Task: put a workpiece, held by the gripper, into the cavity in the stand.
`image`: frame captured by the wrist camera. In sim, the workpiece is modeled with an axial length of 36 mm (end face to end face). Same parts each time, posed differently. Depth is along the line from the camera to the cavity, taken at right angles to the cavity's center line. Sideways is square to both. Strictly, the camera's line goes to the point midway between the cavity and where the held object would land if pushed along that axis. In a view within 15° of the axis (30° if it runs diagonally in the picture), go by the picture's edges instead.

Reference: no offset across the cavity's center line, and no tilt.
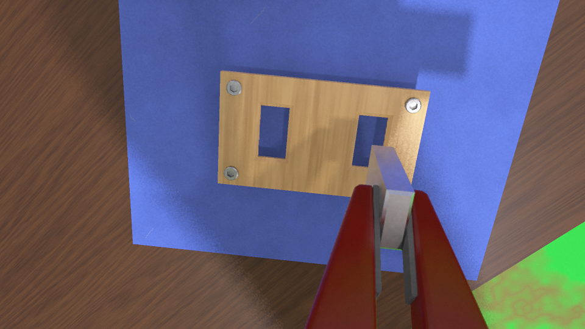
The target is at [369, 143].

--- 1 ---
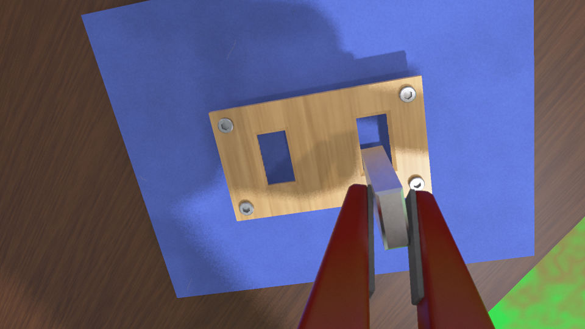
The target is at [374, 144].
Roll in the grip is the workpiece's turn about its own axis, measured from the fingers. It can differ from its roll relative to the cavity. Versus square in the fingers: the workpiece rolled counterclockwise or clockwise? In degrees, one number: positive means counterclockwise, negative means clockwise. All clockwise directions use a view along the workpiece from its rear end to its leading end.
+17.8
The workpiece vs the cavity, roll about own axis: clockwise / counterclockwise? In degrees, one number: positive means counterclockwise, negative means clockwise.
+1.9
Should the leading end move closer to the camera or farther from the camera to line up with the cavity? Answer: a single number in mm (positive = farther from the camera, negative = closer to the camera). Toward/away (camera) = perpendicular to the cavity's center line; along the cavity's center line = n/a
-2
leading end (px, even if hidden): [375, 170]

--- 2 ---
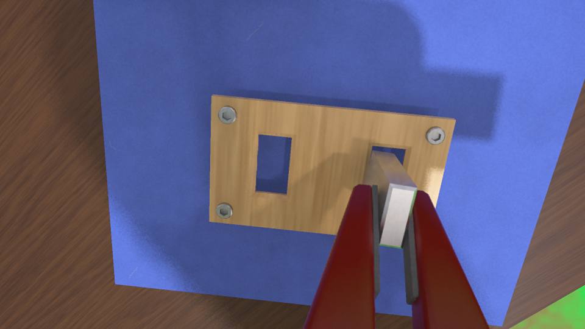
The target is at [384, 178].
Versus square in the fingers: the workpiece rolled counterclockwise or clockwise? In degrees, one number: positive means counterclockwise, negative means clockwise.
-3.4
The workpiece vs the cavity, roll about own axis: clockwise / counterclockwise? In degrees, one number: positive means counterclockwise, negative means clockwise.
-3.4
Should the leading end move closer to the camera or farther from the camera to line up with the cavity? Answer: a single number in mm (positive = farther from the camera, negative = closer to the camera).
+2
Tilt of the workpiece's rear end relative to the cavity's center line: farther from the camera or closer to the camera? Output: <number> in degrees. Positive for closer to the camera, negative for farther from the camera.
+4.8
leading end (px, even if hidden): [377, 175]

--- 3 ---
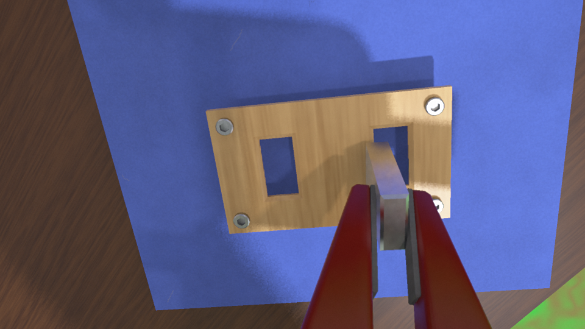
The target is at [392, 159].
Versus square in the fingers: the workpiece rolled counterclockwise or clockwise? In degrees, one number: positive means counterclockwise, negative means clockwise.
+9.2
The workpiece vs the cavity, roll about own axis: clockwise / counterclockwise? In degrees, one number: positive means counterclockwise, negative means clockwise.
-2.4
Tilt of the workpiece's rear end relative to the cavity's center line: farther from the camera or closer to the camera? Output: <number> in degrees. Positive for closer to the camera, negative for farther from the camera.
-3.9
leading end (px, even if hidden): [376, 165]

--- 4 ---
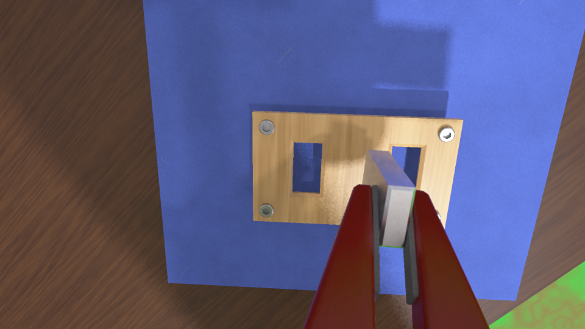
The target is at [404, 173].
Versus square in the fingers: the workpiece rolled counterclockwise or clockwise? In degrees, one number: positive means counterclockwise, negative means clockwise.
+0.1
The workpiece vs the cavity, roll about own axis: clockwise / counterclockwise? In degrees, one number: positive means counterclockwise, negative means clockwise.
-3.5
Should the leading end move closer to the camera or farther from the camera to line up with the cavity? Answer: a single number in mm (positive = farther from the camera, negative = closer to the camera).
+14
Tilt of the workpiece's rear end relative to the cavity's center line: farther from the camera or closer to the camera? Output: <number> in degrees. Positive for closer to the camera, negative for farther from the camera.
+2.1
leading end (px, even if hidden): [373, 174]

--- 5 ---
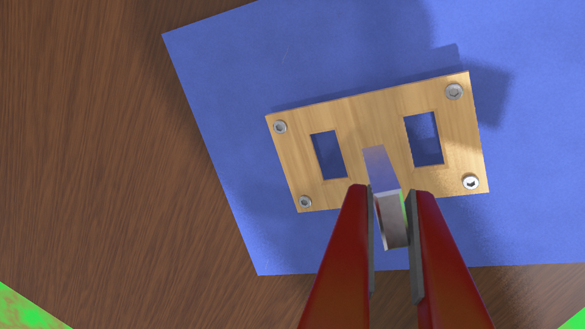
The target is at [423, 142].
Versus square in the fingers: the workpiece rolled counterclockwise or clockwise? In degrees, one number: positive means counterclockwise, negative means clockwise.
+19.1
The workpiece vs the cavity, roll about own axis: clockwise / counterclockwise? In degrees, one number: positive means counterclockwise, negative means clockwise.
-3.3
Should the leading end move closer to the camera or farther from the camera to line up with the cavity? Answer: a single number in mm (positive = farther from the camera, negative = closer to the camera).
-4
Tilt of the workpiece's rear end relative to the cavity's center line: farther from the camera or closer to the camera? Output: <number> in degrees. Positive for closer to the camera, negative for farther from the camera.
+7.3
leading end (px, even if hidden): [376, 169]

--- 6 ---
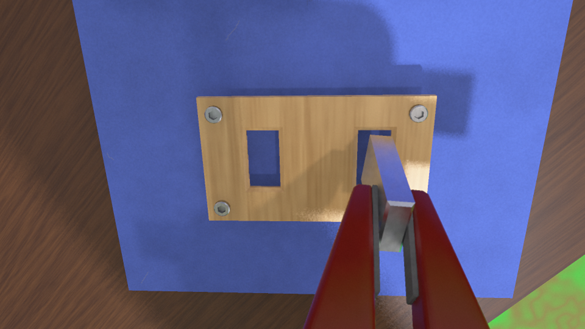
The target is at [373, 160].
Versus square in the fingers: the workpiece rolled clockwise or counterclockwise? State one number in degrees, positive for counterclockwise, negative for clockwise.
-0.3
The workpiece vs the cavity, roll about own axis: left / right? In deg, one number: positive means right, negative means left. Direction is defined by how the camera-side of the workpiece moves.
+6.2
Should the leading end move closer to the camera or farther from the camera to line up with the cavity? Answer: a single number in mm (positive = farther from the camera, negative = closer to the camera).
+3
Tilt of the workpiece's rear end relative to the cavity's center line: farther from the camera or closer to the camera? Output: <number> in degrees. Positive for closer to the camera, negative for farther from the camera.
-11.1
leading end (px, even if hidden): [375, 157]

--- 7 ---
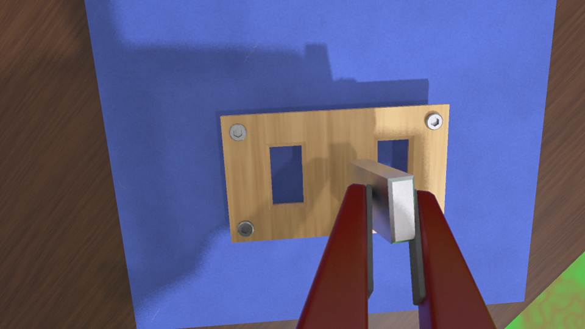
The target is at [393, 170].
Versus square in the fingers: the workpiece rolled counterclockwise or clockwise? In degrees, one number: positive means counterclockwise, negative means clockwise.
+11.0
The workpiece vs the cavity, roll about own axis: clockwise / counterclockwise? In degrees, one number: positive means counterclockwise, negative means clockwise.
+1.8
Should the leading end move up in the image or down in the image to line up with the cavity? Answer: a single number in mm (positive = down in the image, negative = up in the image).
-2
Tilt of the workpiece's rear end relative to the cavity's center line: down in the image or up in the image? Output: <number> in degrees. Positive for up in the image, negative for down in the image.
+6.8
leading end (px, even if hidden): [357, 184]
